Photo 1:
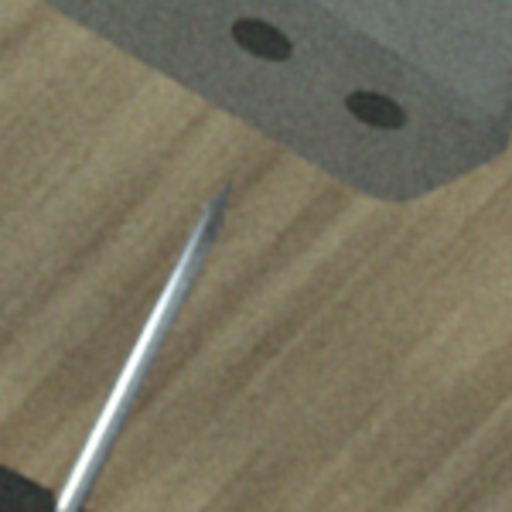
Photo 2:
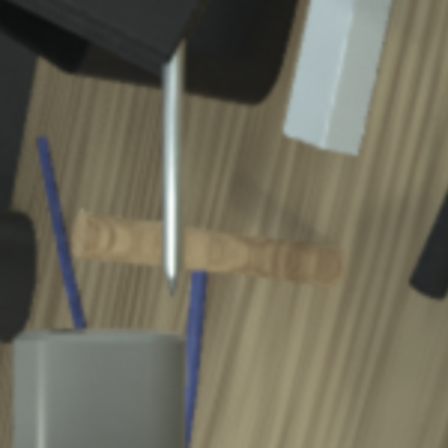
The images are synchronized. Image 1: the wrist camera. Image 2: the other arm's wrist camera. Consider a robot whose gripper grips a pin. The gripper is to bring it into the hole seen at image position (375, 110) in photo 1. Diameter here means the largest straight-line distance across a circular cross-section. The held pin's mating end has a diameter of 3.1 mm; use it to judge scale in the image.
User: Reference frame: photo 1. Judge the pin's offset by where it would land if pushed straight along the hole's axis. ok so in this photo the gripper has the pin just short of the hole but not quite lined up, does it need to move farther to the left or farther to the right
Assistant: farther to the right
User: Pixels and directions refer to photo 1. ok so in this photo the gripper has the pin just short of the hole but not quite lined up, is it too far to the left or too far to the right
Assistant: too far to the left
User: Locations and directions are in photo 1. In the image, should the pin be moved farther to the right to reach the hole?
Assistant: Yes
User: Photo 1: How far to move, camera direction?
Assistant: 13 mm toward the camera.
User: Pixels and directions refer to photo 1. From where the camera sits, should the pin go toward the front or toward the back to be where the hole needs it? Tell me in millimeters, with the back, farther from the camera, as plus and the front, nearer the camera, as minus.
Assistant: -13 mm
